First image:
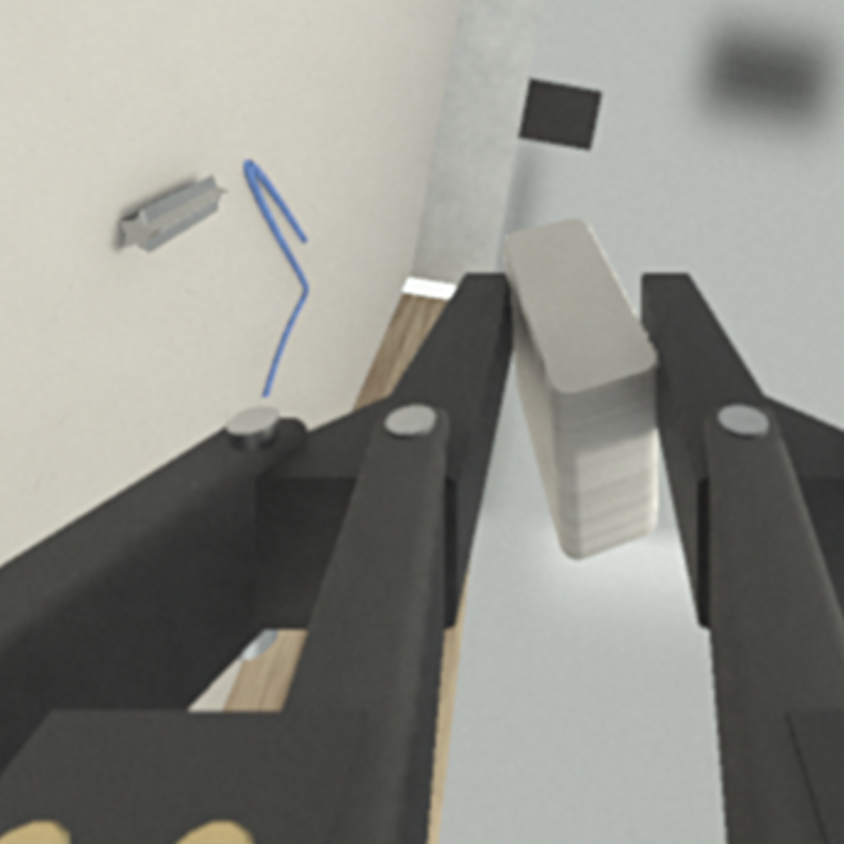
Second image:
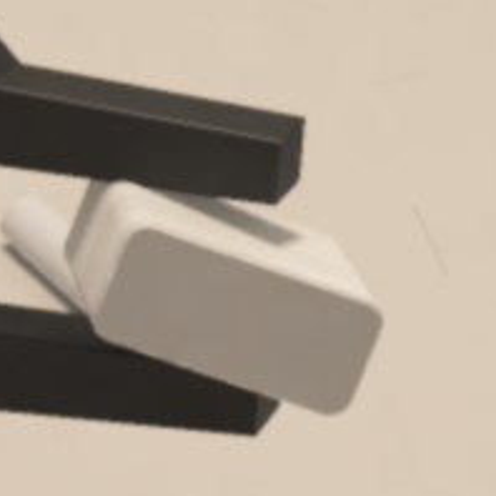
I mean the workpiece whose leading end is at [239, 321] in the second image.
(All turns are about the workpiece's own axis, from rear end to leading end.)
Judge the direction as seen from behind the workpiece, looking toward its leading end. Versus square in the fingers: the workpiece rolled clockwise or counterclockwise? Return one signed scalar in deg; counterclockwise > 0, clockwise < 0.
18
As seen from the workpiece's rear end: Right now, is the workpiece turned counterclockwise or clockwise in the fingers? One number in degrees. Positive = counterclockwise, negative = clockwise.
18
